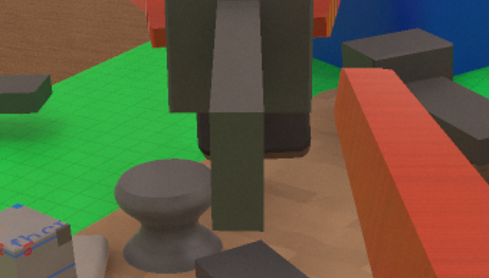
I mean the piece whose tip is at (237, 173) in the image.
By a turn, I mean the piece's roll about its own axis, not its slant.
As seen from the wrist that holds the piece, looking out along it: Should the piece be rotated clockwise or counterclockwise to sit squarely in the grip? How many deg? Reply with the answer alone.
3° clockwise
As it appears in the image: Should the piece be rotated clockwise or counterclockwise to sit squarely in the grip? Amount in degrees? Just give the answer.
3° counterclockwise
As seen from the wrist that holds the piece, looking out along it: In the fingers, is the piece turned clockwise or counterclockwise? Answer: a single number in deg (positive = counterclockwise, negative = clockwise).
3
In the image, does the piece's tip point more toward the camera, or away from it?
toward
